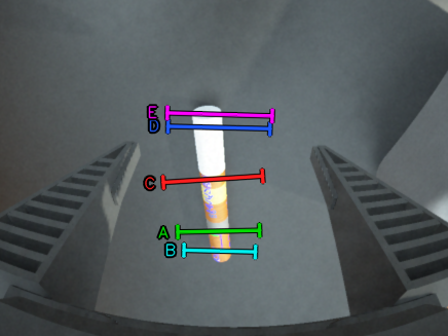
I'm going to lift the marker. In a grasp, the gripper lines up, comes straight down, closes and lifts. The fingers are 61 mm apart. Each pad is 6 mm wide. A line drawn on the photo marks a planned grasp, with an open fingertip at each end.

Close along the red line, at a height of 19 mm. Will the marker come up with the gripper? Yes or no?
No
